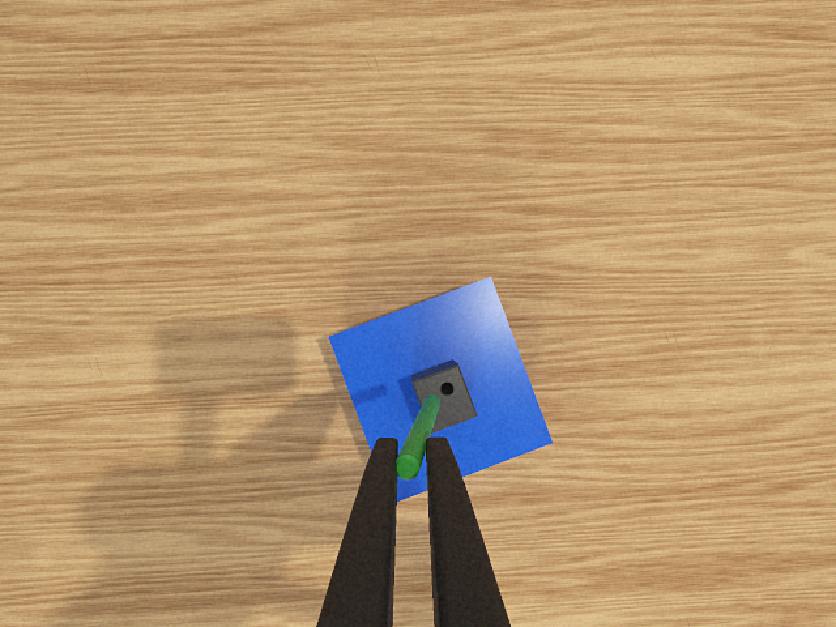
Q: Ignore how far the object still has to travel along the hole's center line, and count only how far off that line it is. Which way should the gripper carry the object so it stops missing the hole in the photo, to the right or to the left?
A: It should carry it to the right.
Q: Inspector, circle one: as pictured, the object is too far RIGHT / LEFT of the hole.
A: Left
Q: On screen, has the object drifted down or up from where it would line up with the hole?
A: Up
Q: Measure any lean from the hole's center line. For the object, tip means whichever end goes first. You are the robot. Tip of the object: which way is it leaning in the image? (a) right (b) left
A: a
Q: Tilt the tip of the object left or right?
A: Left
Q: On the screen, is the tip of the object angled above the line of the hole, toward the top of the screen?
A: Yes
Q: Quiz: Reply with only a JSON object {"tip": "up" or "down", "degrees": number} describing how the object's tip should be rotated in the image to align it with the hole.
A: {"tip": "down", "degrees": 3}
